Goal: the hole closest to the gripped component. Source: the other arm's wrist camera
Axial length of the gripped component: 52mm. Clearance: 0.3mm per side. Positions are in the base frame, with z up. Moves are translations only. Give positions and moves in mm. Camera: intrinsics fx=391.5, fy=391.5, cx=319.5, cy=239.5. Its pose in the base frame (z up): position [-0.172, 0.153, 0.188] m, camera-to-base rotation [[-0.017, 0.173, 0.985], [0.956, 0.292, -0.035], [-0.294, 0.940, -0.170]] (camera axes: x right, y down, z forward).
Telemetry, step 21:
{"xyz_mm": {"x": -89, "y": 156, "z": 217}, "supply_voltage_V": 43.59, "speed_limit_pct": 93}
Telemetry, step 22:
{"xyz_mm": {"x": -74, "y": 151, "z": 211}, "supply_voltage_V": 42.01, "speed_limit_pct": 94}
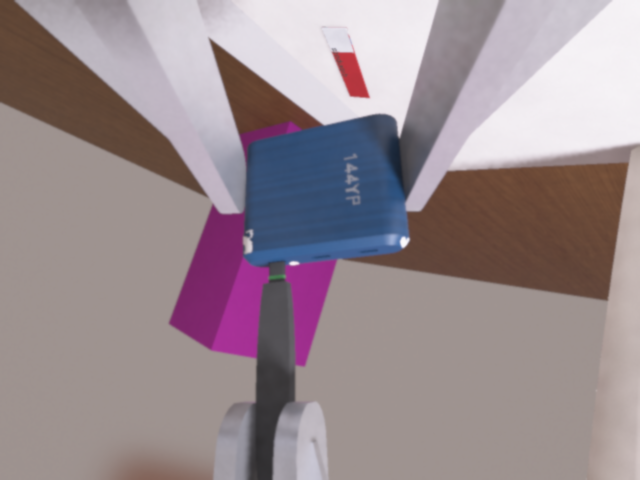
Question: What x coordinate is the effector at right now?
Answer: -74 mm
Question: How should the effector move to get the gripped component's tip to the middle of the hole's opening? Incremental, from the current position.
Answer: {"x": 0, "y": 0, "z": 0}
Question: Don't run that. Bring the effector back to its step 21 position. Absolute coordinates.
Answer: {"x": -89, "y": 156, "z": 217}
